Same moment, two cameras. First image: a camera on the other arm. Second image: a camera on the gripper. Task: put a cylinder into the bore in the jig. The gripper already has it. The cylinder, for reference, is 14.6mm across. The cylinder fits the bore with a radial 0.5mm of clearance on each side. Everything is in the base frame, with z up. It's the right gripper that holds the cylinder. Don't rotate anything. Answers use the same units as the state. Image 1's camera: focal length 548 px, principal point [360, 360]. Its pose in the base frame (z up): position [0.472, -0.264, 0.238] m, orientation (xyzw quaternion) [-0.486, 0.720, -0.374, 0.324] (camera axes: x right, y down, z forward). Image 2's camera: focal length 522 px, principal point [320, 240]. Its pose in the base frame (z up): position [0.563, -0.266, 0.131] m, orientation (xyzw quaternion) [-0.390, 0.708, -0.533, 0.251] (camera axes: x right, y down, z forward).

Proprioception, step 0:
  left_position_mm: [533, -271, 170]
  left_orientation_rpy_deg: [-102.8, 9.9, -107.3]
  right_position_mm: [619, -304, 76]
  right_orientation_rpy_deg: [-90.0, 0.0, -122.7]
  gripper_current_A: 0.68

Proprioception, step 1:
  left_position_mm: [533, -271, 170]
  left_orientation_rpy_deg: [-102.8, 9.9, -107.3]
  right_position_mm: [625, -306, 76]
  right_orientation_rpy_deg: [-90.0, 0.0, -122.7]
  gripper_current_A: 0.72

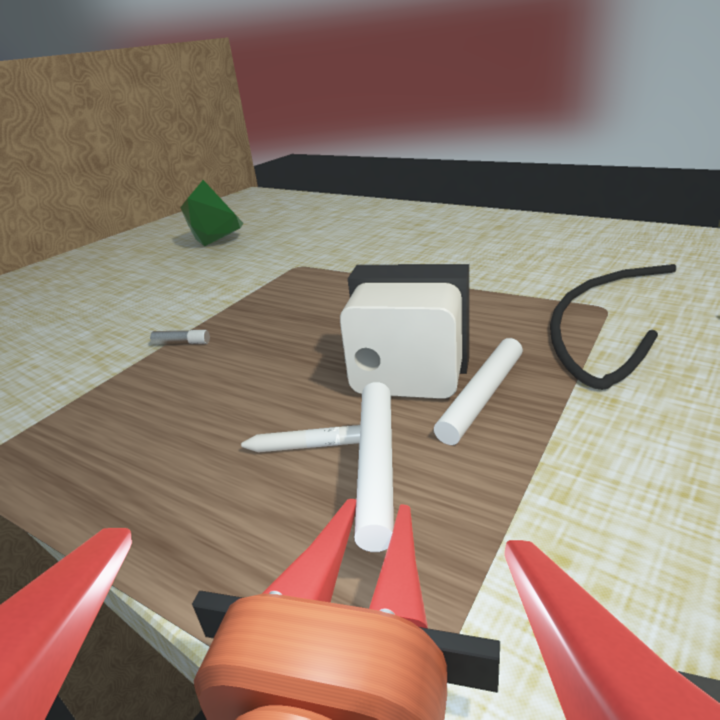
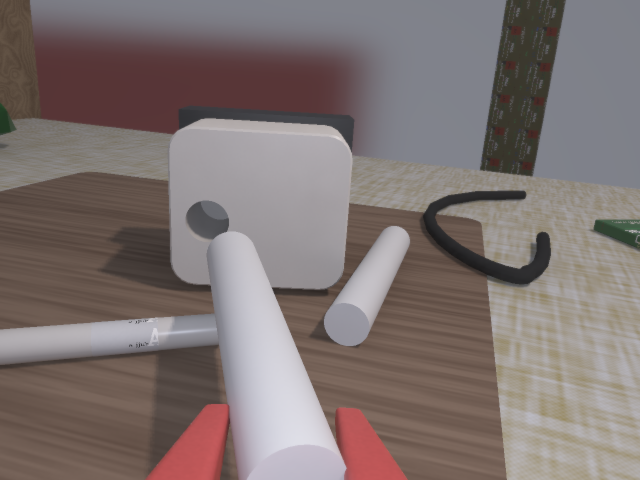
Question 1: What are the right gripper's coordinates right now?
[625, -306, 76]
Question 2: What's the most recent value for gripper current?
0.72 A
